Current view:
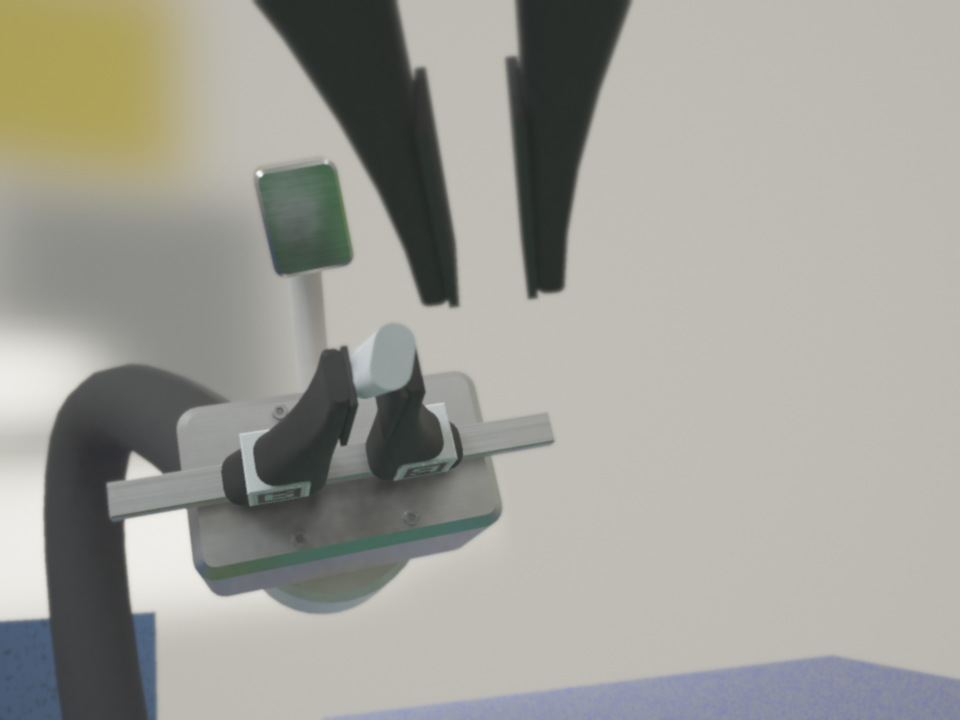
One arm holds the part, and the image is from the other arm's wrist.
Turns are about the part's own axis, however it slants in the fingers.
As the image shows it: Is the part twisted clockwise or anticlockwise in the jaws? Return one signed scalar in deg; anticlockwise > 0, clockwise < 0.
-18

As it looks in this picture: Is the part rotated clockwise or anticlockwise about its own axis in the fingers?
clockwise

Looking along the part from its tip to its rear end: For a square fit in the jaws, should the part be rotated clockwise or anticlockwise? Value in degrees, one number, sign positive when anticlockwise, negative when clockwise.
18
